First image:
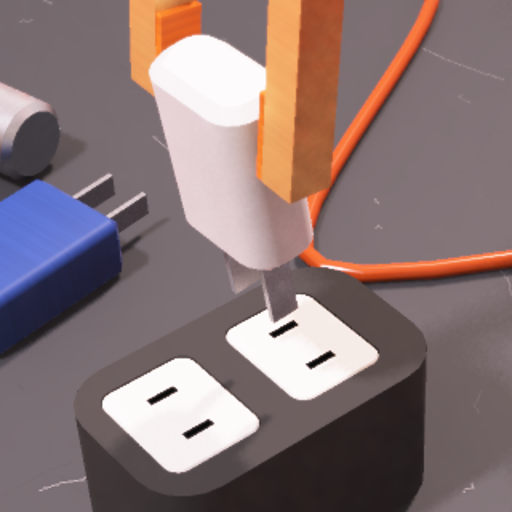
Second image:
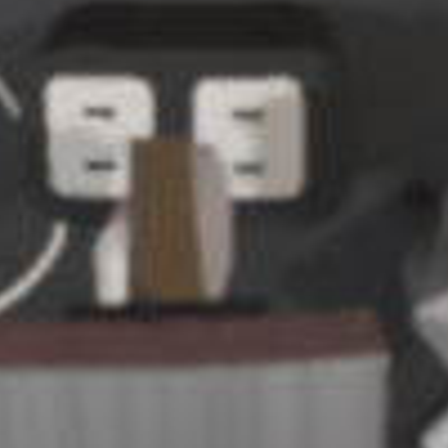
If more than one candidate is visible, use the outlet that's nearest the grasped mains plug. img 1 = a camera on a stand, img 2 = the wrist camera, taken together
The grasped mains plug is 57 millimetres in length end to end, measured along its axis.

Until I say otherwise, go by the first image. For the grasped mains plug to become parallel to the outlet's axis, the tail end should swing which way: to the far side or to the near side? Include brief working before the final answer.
If it were straight, the grasped mains plug would be seen about 49° from end-on
It's seen about 47° from end-on
Its tail end leans 49 - 47 = 2° to the near side, so its tip points to the far side
=> Far side

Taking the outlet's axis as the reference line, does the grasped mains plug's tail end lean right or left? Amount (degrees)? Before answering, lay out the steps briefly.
Tip at x=265, y=300
50 mm back along its center line: x=221, y=102
If it were straight, that would be at x=252, y=93
The difference has a component of 30.5 px left
At about 5.51 px/mm, that's 30.5 / 5.51 = 5.5 mm
Its tail end leans asin(5.5 / 50) = 6° that way, so its tip points right
=> 6 degrees left

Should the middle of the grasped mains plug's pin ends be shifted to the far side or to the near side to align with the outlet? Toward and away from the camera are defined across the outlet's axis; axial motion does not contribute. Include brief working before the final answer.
The first image: tip at x=265, y=300, outlet at x=301, y=344
The second image: tip at x=203, y=175, outlet at x=248, y=140
Let g be the gap along the axis, d the offset away from the first image's camera, and s the offset to the right in the first image
s ≈ -7.1 mm
In the first image it looks 9.2 mm out along the axis: 0.74 g + 0.67 d + 0.01 s = 9.2
In the second image it looks 7.2 mm out along the axis: 0.38 g - 0.75 d + 0.54 s = 7.2
Solving: g = 17.7 mm, d = -5.7 mm
=> Far side

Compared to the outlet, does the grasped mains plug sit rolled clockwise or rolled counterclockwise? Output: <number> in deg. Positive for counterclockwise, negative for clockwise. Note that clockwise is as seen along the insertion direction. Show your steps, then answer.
Across its tip, its midline runs from x=253, y=308 to x=277, y=292
Matched to the outlet, that would run from x=253, y=308 to x=277, y=292
So it's rolled about 0°
=> 0

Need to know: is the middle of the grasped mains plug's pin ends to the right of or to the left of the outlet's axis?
Left

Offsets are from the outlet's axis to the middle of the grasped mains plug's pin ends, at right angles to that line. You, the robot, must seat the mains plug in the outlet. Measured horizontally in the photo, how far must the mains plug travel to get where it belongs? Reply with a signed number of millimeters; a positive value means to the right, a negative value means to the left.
+7.1 mm
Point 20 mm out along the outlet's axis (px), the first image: x=298, y=272
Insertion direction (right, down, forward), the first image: [-0.01, 0.71, 0.71]
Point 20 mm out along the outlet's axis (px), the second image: x=249, y=177
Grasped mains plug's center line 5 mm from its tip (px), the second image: x=199, y=185
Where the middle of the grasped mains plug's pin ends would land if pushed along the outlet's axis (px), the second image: x=206, y=143
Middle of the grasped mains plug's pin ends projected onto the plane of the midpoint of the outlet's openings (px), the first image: x=269, y=364

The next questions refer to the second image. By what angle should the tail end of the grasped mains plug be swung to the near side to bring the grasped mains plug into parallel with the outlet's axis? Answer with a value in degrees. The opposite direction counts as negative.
-2
